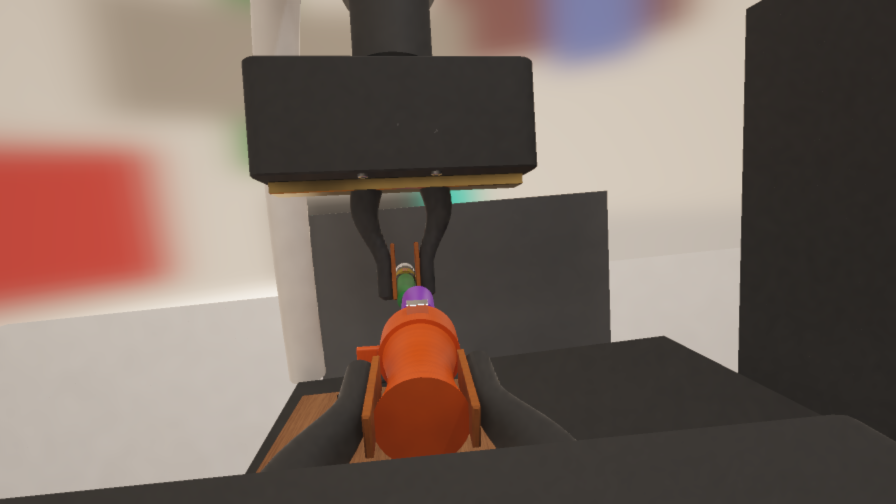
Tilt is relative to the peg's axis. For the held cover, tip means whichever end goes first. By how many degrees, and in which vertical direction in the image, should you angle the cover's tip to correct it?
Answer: 4.6° down
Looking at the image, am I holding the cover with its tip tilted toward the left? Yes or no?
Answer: No
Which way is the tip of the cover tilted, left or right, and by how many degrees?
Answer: Right, 2.2 degrees
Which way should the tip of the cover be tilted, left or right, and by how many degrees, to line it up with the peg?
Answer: Left, 2.2 degrees
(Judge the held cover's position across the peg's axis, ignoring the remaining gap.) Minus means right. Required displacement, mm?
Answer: 4.7 mm
